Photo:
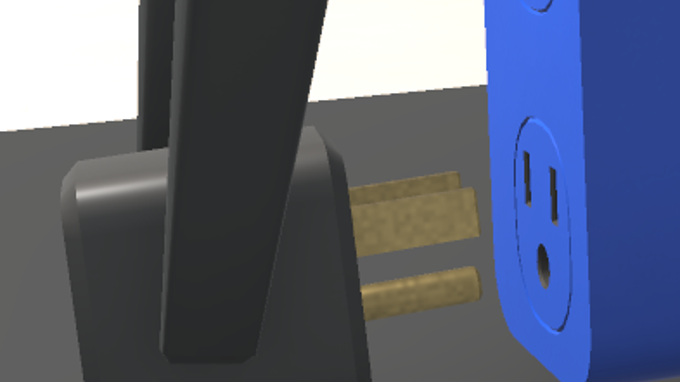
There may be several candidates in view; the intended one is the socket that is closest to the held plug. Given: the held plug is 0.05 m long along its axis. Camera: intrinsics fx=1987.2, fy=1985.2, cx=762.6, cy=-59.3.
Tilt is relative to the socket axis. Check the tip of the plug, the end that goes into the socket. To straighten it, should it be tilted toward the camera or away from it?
Away from it

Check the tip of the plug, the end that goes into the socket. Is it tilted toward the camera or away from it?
Toward the camera

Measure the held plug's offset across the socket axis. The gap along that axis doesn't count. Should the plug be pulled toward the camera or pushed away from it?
pushed

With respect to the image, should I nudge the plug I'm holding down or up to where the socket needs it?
up

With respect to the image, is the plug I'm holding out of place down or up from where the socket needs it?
down

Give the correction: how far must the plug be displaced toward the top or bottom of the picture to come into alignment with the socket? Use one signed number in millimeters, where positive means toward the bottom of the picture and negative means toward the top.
-1.0 mm

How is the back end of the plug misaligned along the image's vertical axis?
Tilted down
